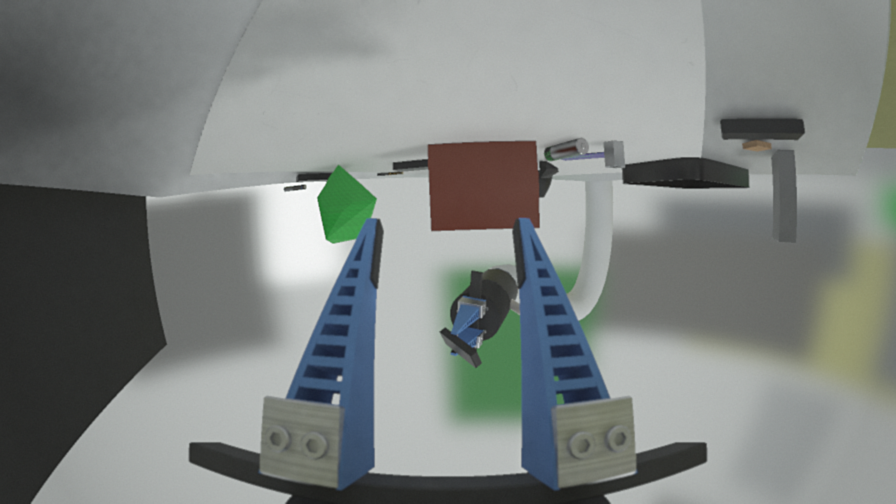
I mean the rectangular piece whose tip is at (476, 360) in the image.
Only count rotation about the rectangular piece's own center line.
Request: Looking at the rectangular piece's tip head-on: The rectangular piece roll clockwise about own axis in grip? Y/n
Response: No

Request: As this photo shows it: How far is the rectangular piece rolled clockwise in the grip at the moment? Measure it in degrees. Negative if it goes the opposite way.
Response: -26

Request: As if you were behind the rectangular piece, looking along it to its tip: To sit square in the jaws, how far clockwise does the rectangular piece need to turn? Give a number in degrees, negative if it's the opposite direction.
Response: -26

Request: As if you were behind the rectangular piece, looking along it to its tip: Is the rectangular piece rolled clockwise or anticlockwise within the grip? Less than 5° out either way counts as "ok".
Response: Clockwise
